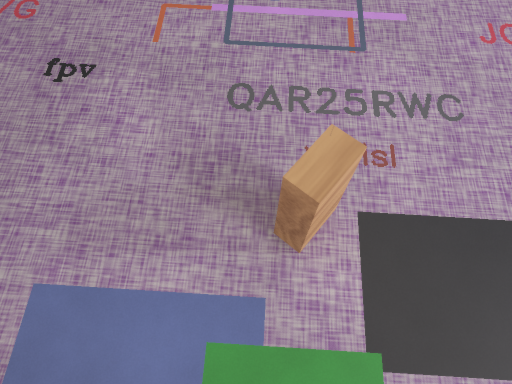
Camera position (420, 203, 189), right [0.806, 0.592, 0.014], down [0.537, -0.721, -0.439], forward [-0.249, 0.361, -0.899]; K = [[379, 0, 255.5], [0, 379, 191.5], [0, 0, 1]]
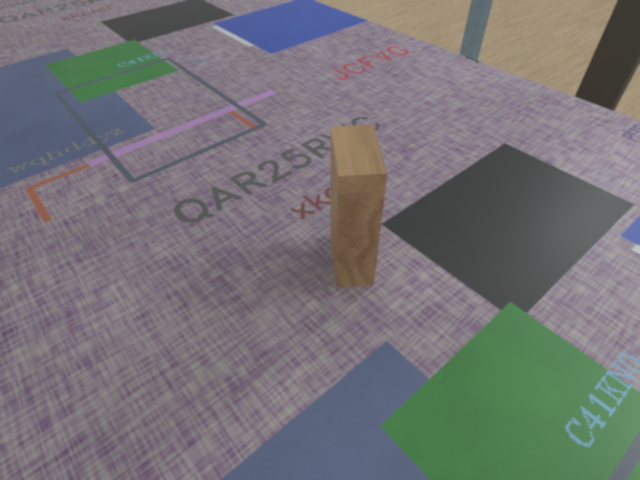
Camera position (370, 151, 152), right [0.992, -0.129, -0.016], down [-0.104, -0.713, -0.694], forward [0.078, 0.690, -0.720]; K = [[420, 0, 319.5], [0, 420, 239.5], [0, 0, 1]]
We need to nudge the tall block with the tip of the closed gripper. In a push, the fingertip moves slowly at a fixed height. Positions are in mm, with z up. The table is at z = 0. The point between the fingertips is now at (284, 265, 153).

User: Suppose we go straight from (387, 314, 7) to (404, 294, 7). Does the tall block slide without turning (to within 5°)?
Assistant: No
